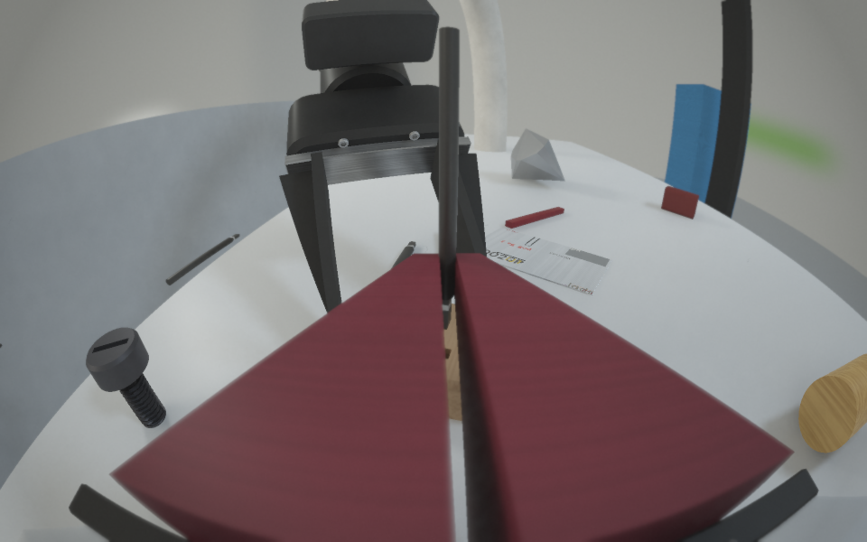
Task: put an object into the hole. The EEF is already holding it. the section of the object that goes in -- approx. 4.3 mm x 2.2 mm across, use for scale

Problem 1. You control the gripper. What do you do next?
It's lined up and straight, so slide it straight in.

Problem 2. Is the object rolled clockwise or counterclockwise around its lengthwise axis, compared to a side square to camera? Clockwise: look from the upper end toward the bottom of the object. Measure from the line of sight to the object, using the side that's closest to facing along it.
Clockwise

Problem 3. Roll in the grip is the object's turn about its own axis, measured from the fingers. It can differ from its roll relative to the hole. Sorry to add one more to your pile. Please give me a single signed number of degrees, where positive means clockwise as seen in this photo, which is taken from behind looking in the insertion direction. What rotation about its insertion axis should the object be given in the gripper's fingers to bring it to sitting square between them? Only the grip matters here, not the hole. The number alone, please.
-16

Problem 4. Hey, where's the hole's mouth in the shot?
(445,353)

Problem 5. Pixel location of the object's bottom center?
(445,327)

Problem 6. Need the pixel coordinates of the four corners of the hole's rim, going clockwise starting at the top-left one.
(443,347), (451,349), (448,359), (439,357)

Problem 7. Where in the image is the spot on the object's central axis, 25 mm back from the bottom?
(447,249)

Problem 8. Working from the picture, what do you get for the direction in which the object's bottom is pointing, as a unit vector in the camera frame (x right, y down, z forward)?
[0.00, 0.89, 0.47]

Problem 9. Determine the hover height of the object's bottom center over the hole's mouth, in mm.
10.4

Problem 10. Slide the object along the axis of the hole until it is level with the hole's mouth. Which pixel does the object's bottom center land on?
(445,353)
